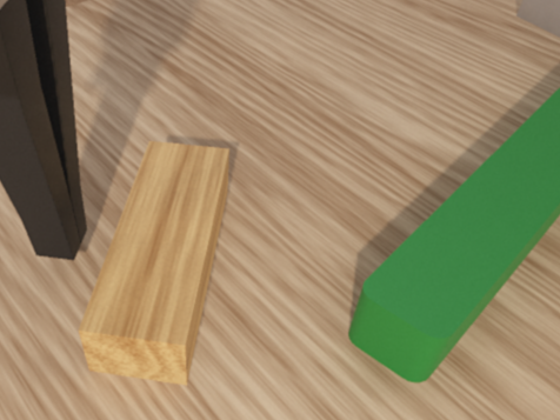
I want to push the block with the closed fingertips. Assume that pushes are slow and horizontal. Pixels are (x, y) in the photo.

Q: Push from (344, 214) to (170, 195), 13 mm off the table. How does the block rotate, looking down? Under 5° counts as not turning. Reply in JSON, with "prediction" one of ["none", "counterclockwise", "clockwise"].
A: {"prediction": "counterclockwise"}
